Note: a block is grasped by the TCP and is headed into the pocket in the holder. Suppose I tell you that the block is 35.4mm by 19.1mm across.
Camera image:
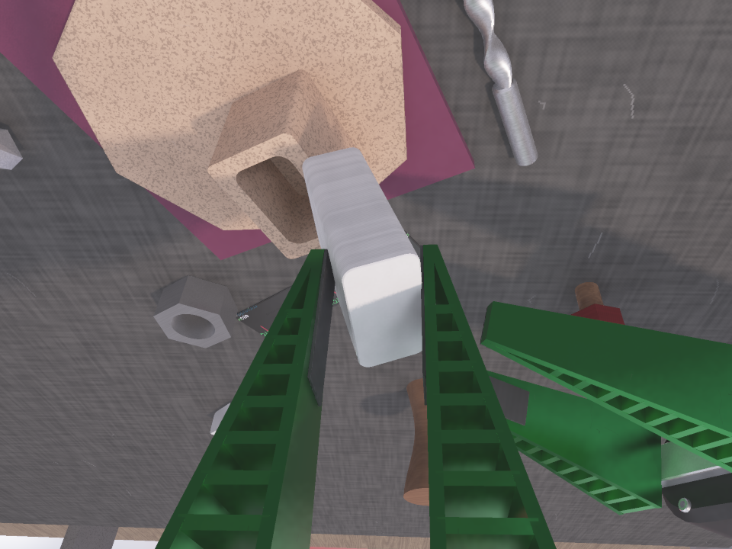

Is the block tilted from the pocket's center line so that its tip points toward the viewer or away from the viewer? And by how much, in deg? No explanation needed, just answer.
13° away
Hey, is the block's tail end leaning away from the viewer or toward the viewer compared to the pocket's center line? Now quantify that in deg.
13° toward
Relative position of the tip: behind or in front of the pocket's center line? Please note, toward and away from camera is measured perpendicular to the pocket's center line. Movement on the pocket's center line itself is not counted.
in front
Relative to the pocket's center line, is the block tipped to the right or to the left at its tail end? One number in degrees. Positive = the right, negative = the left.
15
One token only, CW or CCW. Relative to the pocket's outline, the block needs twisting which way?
CCW
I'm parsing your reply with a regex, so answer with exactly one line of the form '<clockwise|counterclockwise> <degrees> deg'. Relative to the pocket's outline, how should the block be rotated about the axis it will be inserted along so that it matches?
counterclockwise 22 deg
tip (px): x=339, y=200
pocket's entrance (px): x=288, y=203
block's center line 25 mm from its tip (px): x=357, y=243
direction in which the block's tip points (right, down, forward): [-0.26, -0.62, 0.74]
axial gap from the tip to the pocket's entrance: 9.5 mm
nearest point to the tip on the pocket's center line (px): x=285, y=222
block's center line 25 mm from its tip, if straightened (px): x=332, y=256
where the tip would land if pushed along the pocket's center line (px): x=341, y=181
